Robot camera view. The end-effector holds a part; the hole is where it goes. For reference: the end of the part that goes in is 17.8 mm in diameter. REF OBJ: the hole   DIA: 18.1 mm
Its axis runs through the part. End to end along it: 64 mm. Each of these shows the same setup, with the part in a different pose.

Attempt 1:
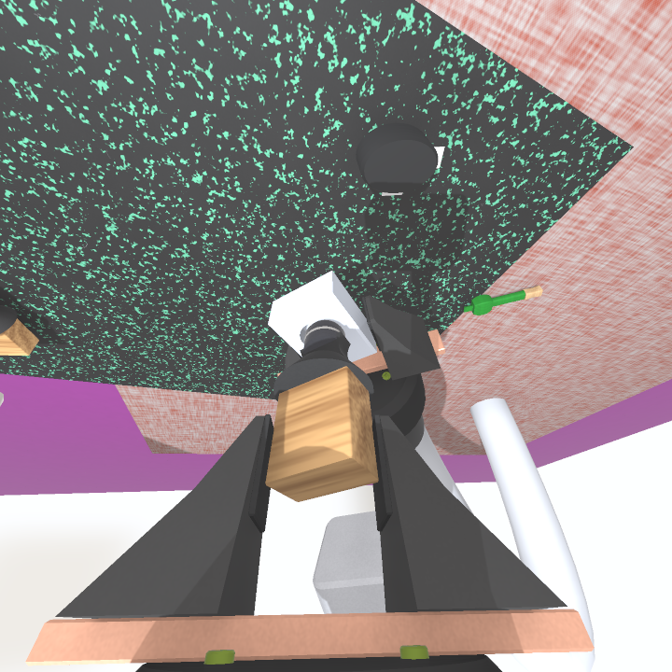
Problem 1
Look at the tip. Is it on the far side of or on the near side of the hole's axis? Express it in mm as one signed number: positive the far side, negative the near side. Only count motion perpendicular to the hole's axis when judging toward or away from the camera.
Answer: -3.9

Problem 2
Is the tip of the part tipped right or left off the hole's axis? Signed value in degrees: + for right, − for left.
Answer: 0.4

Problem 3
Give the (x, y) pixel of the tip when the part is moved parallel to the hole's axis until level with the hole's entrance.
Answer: x=325, y=330

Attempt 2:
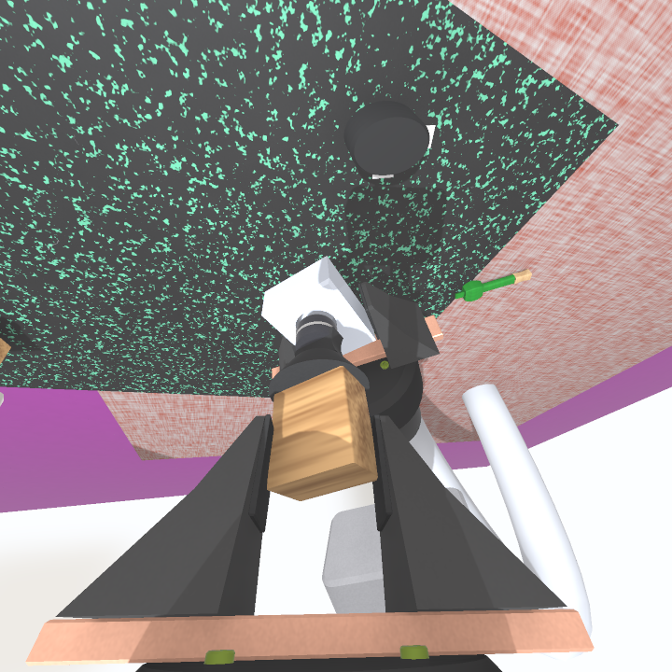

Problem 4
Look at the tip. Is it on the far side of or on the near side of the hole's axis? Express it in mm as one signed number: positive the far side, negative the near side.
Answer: -0.1

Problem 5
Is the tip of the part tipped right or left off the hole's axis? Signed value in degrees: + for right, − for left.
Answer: 0.0

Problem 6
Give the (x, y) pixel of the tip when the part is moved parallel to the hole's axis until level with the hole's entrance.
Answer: x=316, y=325

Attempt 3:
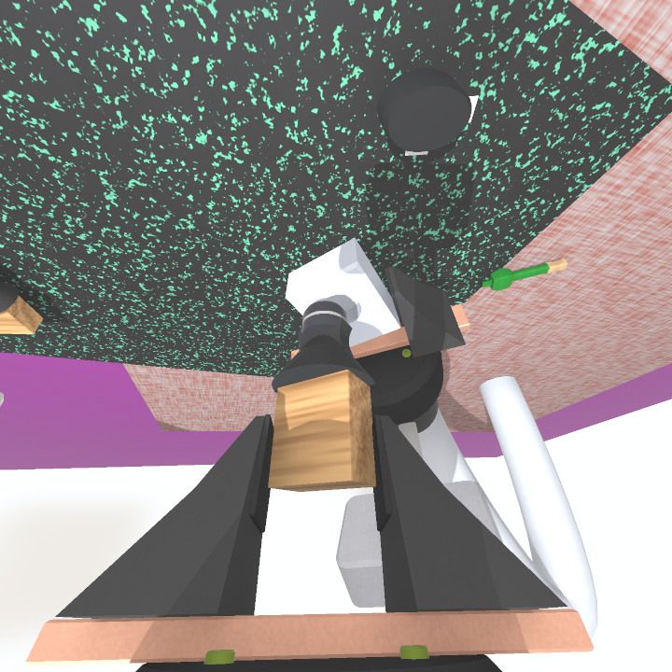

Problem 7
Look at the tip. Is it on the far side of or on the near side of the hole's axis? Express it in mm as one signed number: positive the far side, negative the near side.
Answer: -2.5

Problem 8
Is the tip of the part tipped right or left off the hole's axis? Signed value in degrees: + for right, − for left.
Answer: 0.4

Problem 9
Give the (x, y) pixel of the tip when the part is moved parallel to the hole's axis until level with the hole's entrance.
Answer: x=325, y=306

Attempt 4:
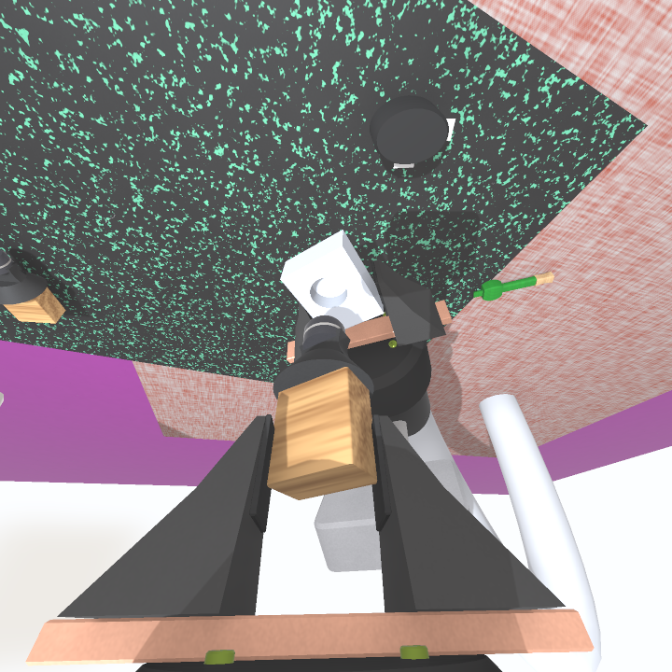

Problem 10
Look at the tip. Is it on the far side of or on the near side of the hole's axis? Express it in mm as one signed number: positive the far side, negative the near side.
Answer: 3.8

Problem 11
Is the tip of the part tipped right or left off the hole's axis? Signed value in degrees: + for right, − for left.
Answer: -2.9

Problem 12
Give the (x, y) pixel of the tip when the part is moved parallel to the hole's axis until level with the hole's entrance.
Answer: x=327, y=299
